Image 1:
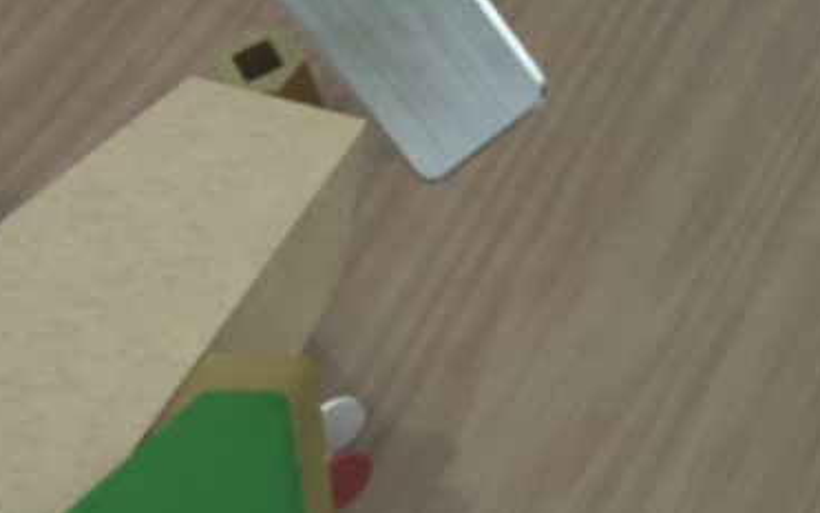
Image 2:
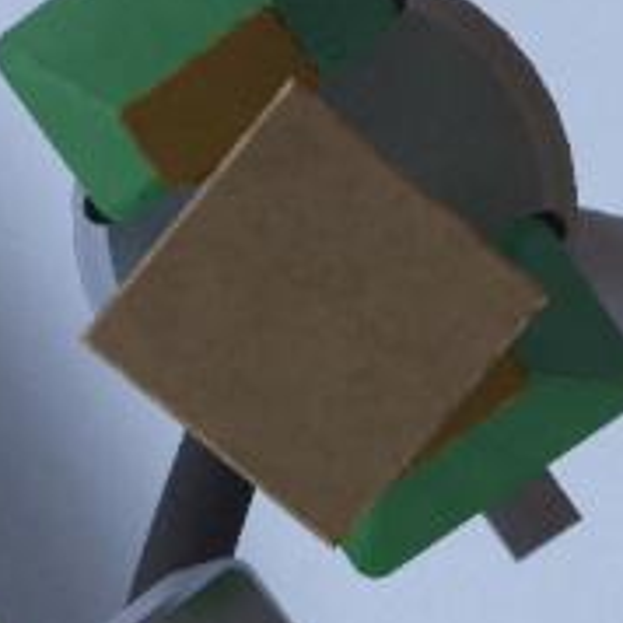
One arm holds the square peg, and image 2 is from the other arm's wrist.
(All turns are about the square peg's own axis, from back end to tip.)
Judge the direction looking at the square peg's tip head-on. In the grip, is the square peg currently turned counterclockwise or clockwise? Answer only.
Counterclockwise

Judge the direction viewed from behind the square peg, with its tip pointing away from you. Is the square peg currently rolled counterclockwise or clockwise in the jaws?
Clockwise
